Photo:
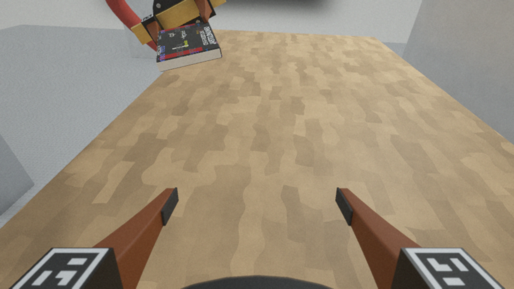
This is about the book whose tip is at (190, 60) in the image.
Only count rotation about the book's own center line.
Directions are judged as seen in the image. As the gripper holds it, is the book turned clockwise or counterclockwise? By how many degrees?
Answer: 14° clockwise

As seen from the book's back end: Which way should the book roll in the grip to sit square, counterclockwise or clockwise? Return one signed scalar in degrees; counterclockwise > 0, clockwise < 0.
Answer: -14

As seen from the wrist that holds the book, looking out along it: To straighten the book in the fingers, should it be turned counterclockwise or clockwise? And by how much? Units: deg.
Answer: 14° clockwise
